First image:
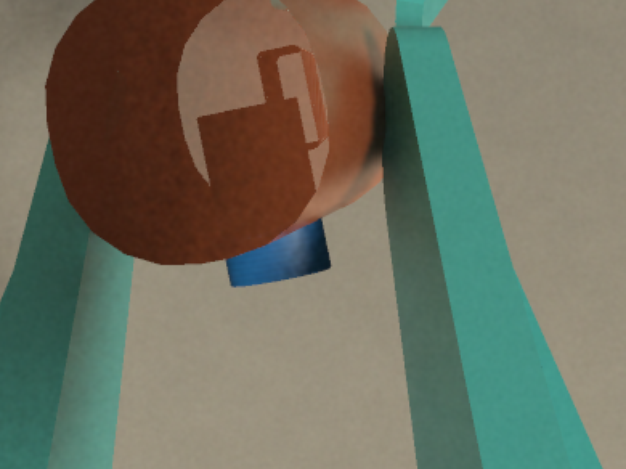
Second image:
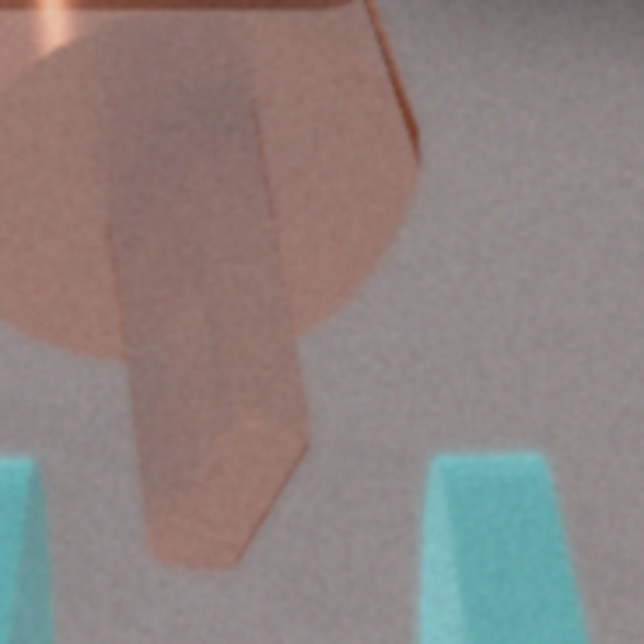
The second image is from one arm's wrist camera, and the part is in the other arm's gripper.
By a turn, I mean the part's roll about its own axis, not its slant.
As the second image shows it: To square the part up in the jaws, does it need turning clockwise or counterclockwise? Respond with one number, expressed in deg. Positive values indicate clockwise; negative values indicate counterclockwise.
-11
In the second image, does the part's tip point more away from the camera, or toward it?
toward
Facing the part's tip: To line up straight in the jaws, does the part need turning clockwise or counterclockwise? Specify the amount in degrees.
counterclockwise, 11°
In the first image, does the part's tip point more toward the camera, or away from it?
away
